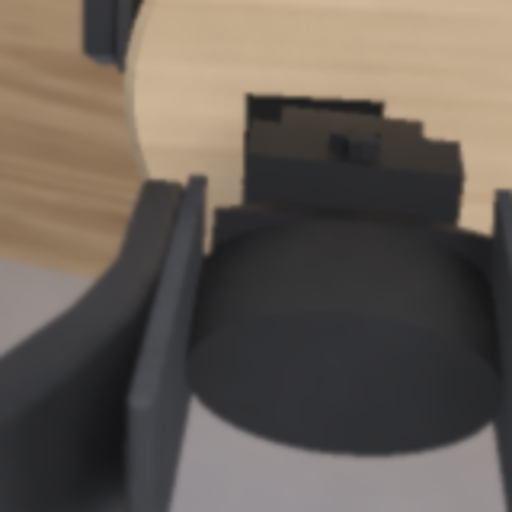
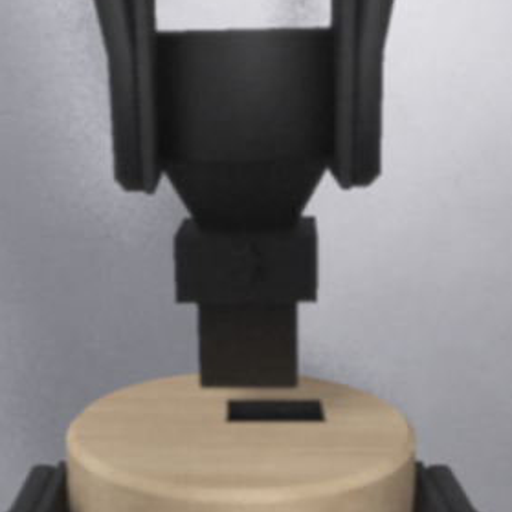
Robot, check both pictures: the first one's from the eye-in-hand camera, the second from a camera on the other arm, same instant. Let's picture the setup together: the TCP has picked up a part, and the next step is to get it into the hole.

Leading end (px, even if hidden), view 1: (348, 157)
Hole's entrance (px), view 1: (313, 143)
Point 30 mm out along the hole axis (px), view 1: (297, 260)
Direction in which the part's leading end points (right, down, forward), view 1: [0.00, -0.22, 0.98]
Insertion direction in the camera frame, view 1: [0.03, -0.25, 0.97]
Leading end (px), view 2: (250, 377)
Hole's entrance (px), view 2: (274, 410)
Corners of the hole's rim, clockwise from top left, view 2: (226, 399), (320, 399), (326, 422), (226, 422)
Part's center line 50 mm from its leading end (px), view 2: (244, 39)
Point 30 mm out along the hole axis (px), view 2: (277, 220)
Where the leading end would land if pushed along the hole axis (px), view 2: (249, 412)
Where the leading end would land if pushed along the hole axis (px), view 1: (349, 138)

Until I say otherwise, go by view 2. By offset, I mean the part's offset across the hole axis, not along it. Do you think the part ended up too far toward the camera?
Yes

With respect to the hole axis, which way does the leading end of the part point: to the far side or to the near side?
Far side

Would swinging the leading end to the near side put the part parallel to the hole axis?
Yes

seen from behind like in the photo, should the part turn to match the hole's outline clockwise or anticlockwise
anticlockwise

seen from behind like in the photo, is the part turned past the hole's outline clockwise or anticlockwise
clockwise

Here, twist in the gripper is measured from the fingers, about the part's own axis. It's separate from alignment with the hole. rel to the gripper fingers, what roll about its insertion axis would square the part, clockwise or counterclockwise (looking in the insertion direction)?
counterclockwise

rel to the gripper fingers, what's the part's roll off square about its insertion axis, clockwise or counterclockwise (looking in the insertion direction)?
clockwise

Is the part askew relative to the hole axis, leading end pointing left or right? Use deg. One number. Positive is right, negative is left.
1
